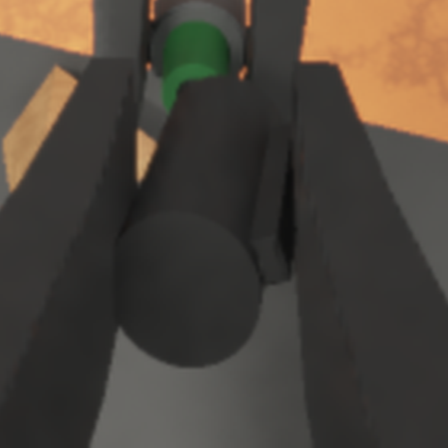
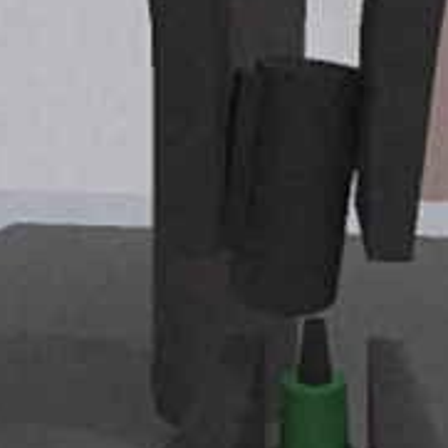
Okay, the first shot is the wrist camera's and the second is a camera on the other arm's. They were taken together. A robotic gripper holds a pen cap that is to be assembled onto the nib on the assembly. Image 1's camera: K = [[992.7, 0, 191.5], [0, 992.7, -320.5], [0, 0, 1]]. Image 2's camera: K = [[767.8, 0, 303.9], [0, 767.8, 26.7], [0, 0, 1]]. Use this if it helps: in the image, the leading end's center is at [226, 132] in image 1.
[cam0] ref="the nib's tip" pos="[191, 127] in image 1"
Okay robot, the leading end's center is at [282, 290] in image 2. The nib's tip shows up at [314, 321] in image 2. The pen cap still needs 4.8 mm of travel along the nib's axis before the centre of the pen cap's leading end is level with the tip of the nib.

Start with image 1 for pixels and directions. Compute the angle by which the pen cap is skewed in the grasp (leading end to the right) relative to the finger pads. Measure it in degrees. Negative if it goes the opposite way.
6

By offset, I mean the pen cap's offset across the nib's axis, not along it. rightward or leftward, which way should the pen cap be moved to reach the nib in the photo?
leftward

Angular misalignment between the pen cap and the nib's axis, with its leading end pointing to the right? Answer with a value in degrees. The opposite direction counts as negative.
8

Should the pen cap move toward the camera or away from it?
away

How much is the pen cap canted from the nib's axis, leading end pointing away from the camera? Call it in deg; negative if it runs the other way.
5

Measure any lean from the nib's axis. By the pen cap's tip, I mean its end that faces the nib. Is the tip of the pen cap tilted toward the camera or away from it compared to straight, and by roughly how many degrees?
Away from the camera, 5°

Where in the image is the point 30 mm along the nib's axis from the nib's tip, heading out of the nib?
[179, 316]

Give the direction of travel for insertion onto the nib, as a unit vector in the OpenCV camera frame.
[0.04, -0.12, 0.99]

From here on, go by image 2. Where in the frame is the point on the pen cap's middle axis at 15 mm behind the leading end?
[297, 174]

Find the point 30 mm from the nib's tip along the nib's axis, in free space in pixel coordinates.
[315, 87]

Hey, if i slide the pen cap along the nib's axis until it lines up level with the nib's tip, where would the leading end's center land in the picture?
[282, 328]

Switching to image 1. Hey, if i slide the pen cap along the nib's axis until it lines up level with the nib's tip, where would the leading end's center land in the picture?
[226, 109]

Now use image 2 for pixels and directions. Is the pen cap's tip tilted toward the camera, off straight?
No.

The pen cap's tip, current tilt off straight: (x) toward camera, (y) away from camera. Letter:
y

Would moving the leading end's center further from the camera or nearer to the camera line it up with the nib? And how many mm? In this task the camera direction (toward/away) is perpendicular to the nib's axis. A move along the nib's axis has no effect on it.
2 mm further

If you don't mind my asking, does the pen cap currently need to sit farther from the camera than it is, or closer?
farther
